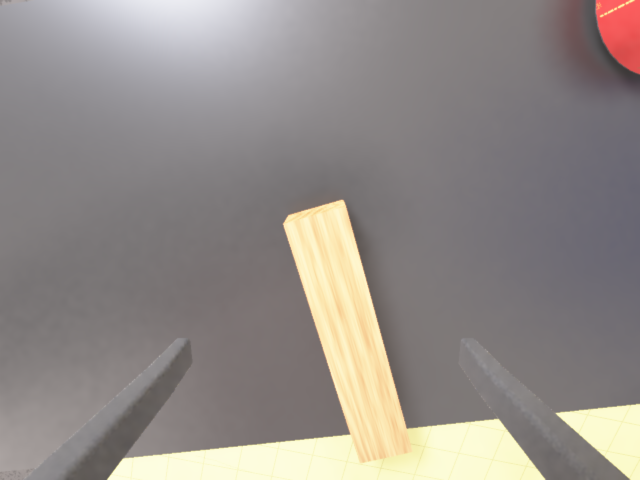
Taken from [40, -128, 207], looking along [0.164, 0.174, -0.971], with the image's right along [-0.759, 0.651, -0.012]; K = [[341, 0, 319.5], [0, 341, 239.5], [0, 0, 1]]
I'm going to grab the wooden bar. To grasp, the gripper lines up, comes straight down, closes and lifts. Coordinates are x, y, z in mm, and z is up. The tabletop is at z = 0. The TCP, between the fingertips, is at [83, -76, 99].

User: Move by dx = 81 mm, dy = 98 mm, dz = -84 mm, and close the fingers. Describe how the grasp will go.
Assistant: A finger catches its edge, and pushes it aside.

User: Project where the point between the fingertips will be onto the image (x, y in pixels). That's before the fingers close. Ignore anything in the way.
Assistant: [327, 449]

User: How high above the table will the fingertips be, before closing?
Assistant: 15 mm

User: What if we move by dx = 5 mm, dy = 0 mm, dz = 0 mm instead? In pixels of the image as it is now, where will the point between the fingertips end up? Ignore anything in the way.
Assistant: [313, 360]

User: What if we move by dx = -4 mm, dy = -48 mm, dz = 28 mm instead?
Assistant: [213, 271]

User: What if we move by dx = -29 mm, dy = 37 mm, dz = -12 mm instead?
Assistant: [441, 355]

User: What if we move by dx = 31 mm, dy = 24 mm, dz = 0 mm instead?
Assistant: [305, 441]
